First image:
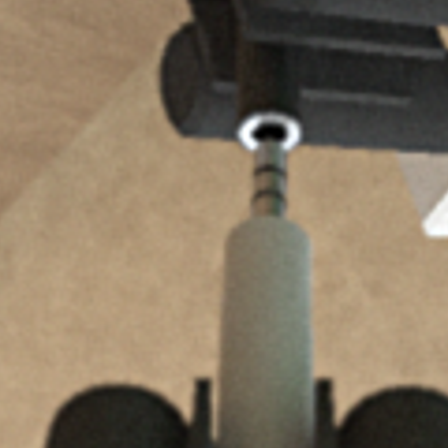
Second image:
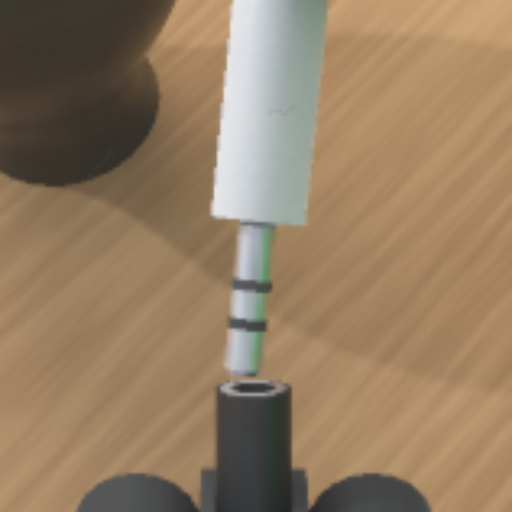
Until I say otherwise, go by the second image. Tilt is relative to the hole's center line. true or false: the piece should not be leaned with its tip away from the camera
false

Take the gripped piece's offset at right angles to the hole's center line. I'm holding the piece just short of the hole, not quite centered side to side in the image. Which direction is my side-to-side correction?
Rightward.

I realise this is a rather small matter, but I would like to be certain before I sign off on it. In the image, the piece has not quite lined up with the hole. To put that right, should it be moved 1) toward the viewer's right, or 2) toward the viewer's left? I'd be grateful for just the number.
1

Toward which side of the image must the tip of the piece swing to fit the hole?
Right

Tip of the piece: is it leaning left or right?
Left.
